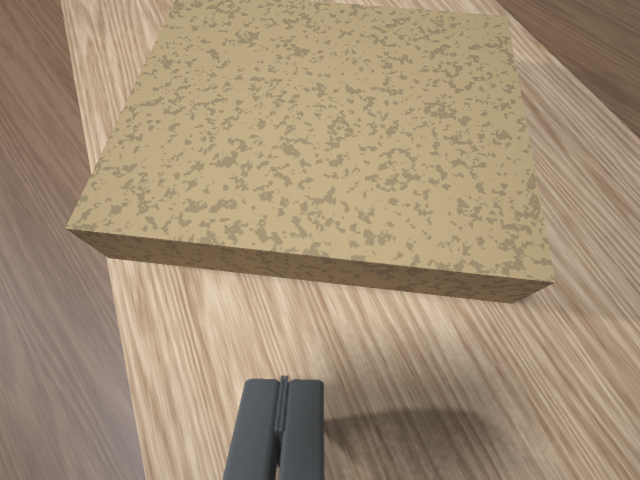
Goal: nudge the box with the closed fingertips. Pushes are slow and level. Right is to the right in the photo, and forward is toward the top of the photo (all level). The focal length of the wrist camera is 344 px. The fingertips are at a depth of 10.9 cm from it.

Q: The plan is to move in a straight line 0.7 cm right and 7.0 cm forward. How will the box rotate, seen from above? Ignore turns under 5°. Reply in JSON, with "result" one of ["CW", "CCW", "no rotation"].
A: {"result": "no rotation"}

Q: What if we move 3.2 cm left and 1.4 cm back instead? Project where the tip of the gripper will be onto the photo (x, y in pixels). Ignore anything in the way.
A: (177, 447)
